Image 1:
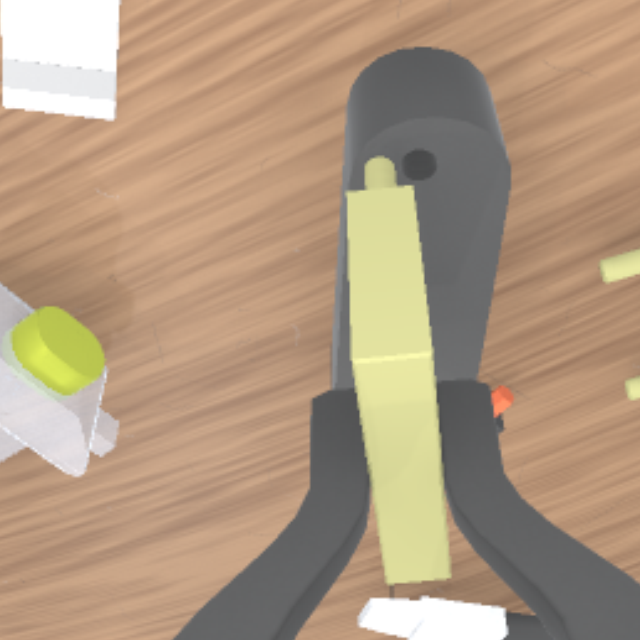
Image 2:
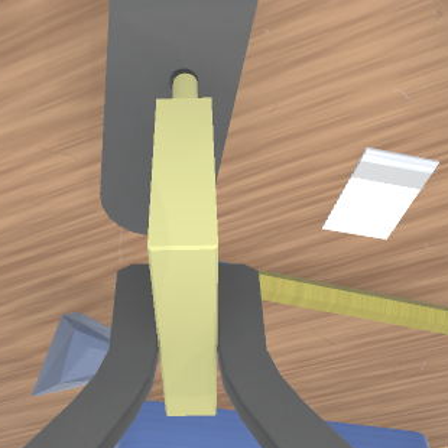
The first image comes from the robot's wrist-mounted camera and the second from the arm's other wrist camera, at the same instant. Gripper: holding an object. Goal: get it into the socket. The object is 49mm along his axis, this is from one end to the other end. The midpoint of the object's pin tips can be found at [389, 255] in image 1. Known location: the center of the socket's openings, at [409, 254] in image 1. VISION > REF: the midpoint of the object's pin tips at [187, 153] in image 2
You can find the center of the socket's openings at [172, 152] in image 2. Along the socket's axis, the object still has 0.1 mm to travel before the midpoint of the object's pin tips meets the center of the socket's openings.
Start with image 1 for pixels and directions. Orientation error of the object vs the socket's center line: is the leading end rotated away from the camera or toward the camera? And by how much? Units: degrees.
0°
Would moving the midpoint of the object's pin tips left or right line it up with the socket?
Right
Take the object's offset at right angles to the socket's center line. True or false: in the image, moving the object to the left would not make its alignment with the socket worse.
False
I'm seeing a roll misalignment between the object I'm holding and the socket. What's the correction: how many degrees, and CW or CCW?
10° CW
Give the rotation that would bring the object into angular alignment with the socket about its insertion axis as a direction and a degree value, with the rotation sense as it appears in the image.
clockwise 10 deg
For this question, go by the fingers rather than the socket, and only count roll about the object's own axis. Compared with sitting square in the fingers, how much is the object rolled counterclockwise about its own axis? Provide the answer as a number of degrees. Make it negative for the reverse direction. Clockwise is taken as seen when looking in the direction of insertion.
2
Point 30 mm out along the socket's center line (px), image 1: [422, 382]
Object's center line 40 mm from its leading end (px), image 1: [403, 435]
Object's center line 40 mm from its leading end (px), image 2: [187, 302]
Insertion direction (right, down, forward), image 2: [0.00, -0.72, 0.69]
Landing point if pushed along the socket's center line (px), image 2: [187, 153]
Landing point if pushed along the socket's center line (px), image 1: [389, 255]
